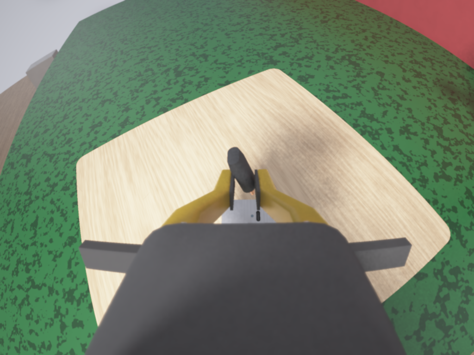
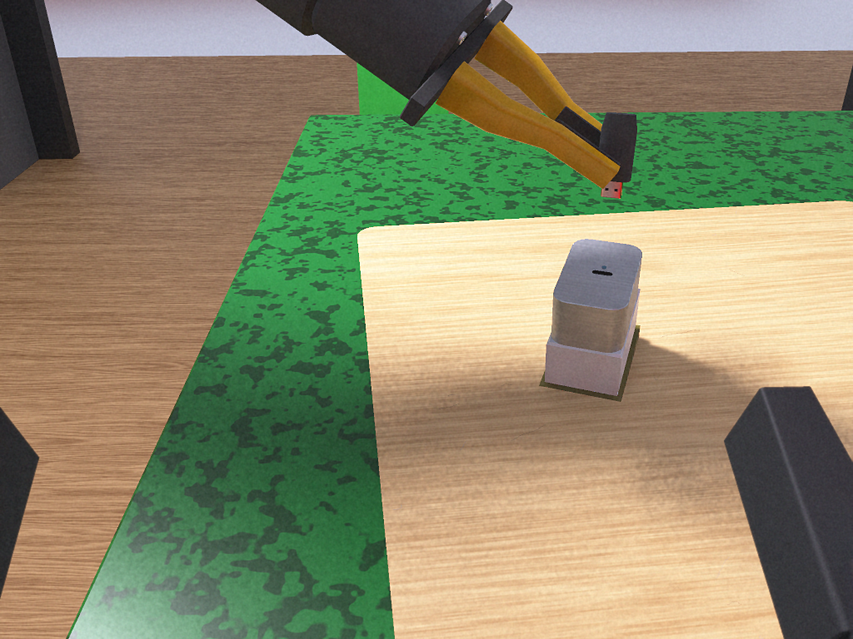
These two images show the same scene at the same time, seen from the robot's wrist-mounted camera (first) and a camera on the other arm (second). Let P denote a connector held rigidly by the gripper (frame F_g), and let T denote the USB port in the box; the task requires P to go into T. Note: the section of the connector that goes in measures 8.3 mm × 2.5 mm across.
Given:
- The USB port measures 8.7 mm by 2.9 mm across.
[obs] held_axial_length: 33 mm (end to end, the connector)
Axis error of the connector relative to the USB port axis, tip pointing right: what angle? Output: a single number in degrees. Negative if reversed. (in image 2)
-2

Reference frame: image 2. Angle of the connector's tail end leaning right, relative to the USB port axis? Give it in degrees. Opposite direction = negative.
2

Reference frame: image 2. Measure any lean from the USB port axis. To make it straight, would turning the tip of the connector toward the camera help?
No

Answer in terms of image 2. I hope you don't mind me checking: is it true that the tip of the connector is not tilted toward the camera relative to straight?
No

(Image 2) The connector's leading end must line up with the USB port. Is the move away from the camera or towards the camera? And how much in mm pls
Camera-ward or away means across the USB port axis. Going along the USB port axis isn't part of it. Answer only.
towards, 4.6 mm

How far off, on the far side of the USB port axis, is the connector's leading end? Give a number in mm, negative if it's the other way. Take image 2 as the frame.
4.6
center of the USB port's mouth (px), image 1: [258, 215]
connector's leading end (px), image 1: [252, 189]
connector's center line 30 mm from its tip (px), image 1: [235, 158]
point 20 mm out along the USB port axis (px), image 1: [259, 201]
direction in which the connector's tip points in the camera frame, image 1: [0.34, 0.55, 0.76]
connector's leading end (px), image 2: [610, 197]
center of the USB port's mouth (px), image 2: [602, 273]
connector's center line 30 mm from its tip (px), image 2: [620, 121]
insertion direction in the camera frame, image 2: [0.06, 0.79, 0.61]
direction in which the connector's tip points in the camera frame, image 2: [-0.04, 0.94, 0.35]
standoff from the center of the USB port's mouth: 33.8 mm
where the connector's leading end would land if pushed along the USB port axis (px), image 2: [604, 267]
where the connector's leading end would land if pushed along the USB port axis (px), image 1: [251, 216]

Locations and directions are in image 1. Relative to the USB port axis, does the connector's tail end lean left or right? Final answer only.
left
